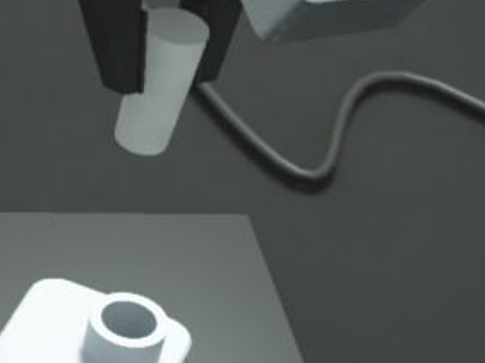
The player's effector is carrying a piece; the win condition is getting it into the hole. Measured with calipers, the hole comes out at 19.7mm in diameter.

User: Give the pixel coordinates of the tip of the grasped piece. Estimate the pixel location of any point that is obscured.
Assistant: [140, 138]

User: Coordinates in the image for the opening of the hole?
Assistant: [128, 319]

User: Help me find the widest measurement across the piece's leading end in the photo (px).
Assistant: 54 px

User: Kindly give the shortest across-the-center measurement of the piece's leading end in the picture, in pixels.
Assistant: 31 px

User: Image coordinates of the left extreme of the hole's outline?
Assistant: [101, 312]

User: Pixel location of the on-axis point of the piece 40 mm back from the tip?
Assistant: [173, 36]

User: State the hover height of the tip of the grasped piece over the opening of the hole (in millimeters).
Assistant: 66 mm

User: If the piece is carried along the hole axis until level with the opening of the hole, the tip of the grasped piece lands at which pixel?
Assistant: [105, 288]

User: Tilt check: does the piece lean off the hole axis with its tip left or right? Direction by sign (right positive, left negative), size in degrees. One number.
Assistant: -4

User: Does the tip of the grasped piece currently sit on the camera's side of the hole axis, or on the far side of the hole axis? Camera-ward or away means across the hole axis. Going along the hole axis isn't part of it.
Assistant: Far side

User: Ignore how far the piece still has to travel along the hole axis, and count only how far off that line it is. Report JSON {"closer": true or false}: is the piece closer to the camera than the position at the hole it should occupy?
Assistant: {"closer": false}

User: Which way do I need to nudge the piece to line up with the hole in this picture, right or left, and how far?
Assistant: Right, 10 mm

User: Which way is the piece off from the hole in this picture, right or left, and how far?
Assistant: Left, 10 mm

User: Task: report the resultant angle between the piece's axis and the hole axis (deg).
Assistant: 4°
